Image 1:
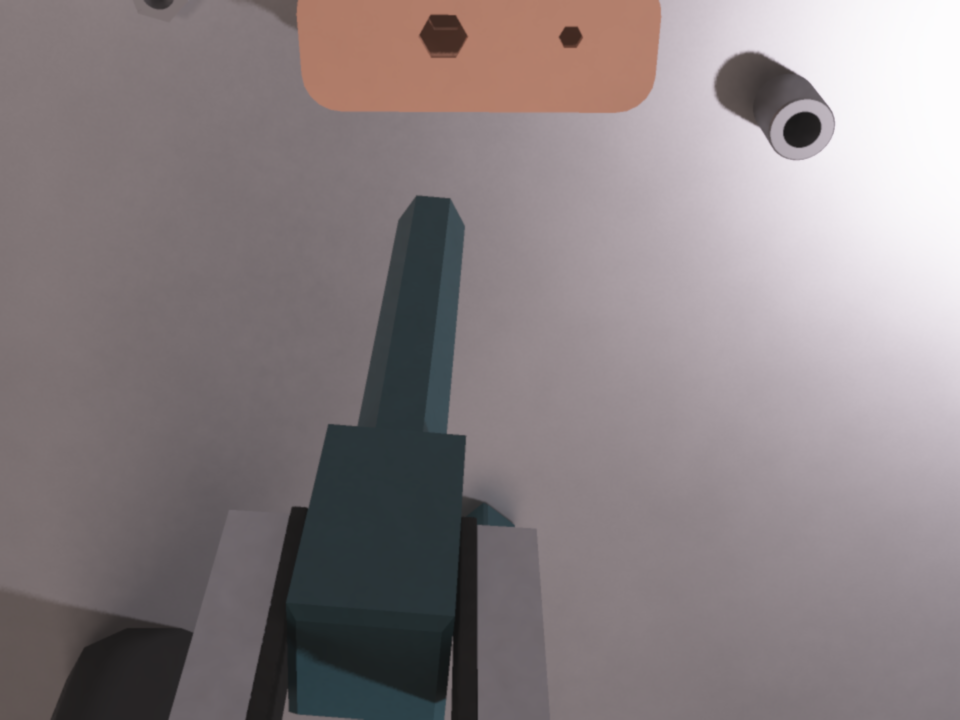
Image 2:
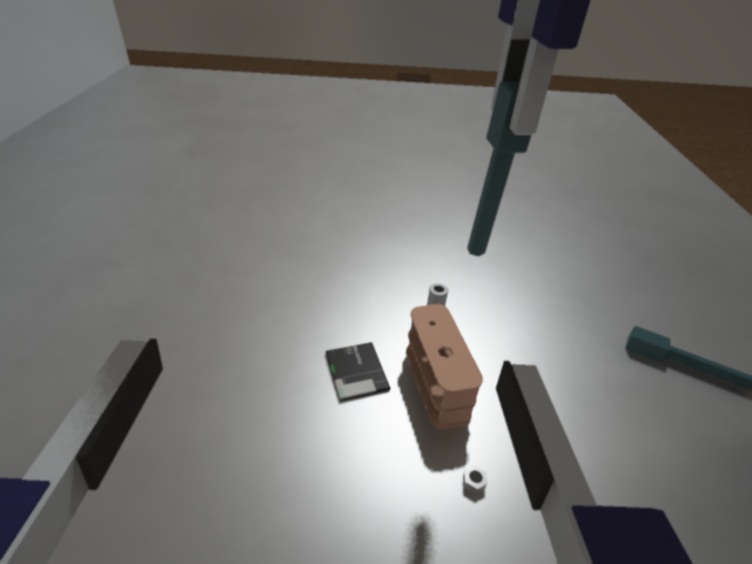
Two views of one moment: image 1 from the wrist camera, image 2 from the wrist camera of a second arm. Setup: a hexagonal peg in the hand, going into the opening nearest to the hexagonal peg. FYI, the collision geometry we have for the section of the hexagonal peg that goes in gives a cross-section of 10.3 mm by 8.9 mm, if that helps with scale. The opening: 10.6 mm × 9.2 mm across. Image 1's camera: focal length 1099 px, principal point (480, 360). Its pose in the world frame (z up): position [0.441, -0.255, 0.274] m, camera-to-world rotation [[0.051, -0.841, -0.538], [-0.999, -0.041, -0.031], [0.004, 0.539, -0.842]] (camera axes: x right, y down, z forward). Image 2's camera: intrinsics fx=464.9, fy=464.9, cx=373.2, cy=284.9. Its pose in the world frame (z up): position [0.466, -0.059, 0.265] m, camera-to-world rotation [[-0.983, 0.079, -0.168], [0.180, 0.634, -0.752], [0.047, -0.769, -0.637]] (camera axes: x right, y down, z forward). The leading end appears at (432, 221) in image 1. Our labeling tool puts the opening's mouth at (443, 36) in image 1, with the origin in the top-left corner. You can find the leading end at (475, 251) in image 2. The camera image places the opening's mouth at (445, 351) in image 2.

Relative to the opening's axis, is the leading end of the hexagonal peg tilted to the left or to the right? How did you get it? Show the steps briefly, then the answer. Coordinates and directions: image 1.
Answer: Leading end at (432, 221)
50 mm back along its center line: (404, 416)
If it were straight, that would be at (417, 407)
The difference has a component of 13.1 px to the left
At about 8.62 px/mm, that's 13.1 / 8.62 = 1.5 mm
Its rear end leans asin(1.5 / 50) = 2° that way, so its leading end points to the right
=> Right

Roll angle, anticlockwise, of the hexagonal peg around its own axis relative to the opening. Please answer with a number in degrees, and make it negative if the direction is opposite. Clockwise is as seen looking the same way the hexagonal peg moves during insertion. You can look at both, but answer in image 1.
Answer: -4

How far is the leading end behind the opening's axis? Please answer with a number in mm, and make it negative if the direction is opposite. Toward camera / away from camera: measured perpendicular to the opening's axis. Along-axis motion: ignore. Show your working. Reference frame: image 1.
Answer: Image 1: leading end at (432, 221), opening at (443, 36)
Image 2: leading end at (475, 251), opening at (445, 351)
Let g be the gap along the axis, d the offset away from image 1's camera, and s the offset to the right in image 1
s ≈ 0.6 mm
In image 1 it looks 27.3 mm out along the axis: 0.28 g + 0.96 d = 27.3
In image 2 it looks 56.7 mm out along the axis: 0.69 g + 0.29 d + 0.67 s = 56.7
Solving: g = 79.4 mm, d = 5.3 mm
=> +5.3

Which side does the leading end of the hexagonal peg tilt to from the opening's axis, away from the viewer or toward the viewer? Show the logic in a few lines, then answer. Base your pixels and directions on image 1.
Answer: Leading end at (432, 221)
50 mm back along its center line: (404, 416)
If it were straight, that would be at (417, 407)
The difference has a component of 10.4 px away from the viewer
At about 7.02 px/mm, that's 10.4 / 7.02 = 1.5 mm
Its rear end leans asin(1.5 / 50) = 2° that way, so its leading end points toward the viewer
=> Toward
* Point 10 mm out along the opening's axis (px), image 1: (442, 50)
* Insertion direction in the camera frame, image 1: [0.00, -0.54, 0.84]
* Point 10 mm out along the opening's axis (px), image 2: (447, 341)
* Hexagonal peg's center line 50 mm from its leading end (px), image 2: (499, 168)
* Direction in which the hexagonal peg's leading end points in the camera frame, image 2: [-0.08, 0.75, 0.66]
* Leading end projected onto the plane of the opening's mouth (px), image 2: (453, 350)
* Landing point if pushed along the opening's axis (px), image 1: (444, 61)

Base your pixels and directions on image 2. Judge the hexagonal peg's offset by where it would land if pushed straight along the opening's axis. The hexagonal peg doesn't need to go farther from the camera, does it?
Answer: No, it doesn't.

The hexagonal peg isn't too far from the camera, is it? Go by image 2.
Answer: Yes, it is.

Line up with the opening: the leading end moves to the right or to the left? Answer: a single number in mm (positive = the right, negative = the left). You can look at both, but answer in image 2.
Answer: -4.6
